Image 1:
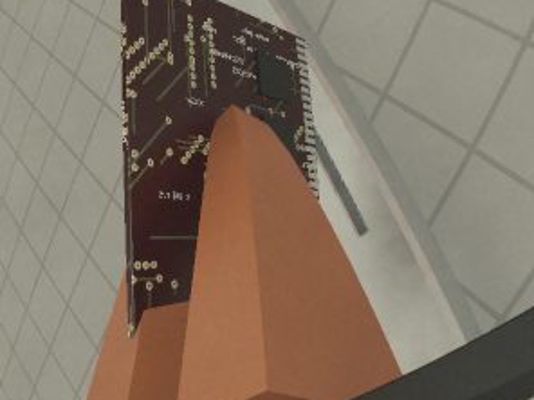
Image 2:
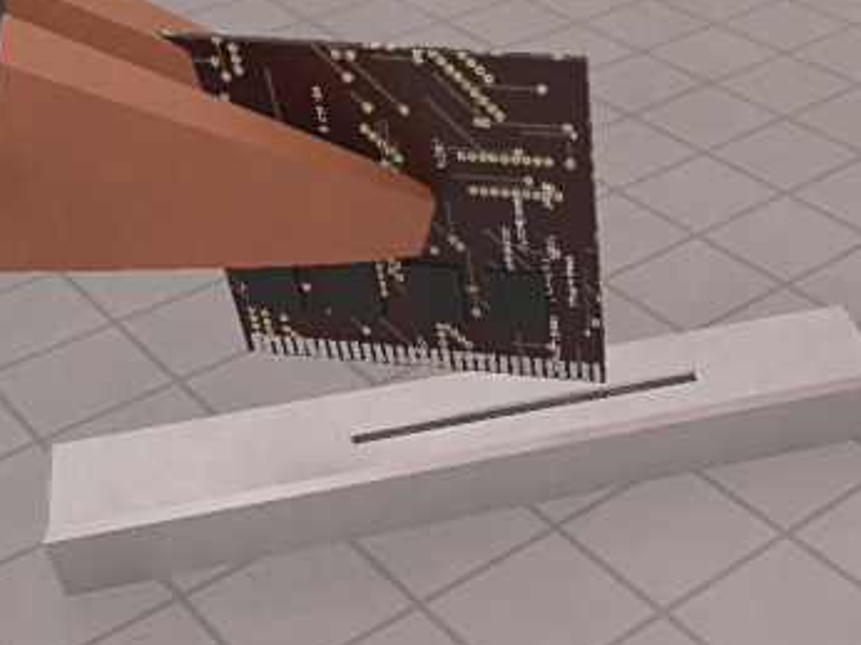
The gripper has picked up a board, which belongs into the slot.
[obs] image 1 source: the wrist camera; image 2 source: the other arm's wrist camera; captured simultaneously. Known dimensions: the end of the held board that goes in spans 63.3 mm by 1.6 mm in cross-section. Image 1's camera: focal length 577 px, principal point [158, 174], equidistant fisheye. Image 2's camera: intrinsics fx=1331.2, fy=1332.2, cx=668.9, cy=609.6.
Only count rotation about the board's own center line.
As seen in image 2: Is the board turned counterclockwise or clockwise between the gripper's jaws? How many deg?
Clockwise, 26 deg
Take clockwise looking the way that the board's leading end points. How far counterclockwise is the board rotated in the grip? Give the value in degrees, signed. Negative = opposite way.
-26
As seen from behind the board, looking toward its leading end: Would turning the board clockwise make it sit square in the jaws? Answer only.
No
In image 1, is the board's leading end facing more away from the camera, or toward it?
Away
